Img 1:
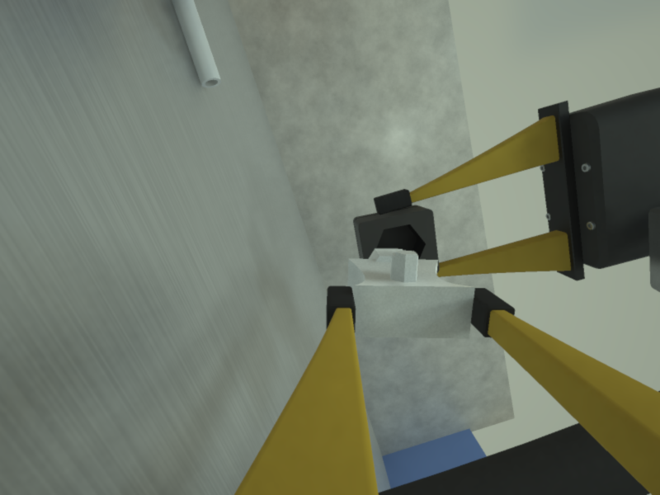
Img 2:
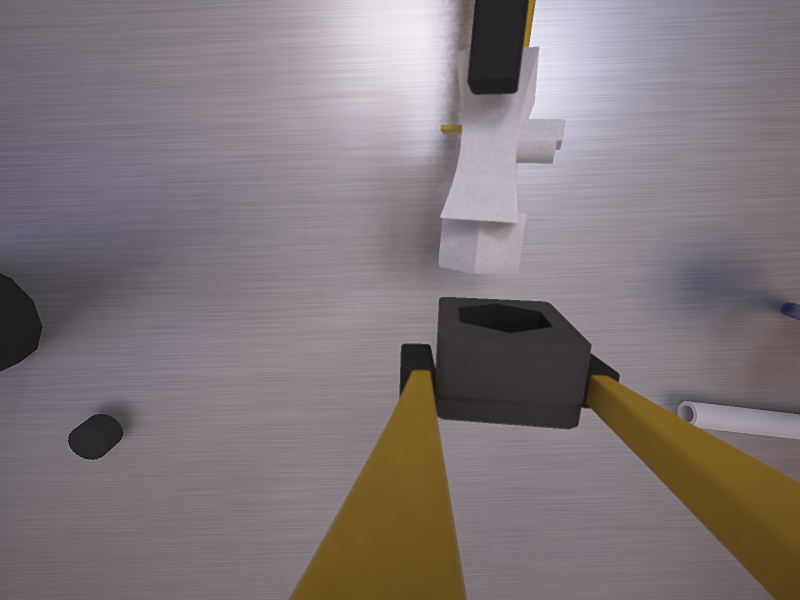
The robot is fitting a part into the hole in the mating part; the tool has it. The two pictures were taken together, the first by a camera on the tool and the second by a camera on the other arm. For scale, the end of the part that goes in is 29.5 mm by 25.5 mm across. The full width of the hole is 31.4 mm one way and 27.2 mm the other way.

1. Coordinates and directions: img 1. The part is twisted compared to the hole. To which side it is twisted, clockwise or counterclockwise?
Clockwise

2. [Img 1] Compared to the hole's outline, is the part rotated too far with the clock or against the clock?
with

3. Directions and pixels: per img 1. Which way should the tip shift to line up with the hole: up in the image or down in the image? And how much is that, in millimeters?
up, 9.2 mm

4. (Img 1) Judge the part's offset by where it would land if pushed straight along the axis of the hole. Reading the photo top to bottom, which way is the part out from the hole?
Toward the bottom

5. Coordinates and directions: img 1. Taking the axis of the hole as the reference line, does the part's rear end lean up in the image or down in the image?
up

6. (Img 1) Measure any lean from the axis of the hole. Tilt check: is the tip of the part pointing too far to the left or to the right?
right

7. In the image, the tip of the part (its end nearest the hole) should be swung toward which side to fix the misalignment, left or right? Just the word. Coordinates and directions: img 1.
left

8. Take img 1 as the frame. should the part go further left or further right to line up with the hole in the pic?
further right

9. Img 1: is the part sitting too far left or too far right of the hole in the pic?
too far left
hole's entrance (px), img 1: (400, 249)
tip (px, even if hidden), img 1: (386, 270)
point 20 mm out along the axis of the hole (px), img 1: (410, 257)
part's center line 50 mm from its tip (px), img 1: (407, 304)
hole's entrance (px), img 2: (502, 316)
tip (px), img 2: (479, 269)
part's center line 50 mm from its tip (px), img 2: (497, 109)
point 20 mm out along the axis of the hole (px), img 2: (508, 253)
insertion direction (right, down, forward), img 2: [-0.02, 0.96, 0.27]
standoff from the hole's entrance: 12.7 mm
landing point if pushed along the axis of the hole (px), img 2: (476, 305)
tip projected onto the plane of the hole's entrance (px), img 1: (381, 264)
